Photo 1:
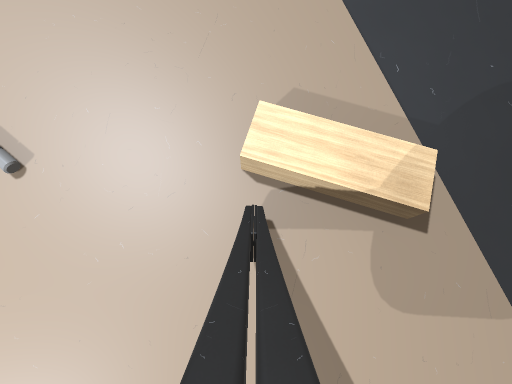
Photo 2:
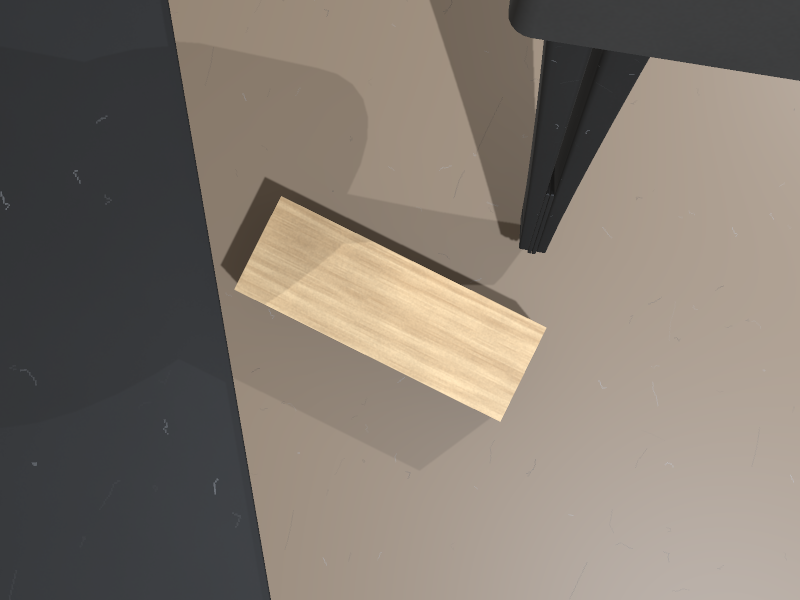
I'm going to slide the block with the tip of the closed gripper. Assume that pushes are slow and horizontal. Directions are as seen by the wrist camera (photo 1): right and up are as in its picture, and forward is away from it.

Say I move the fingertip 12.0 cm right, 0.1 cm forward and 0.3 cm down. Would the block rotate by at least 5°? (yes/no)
no

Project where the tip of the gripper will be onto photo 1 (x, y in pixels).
(473, 223)

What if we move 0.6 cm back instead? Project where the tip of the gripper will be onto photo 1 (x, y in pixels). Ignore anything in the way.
(253, 218)
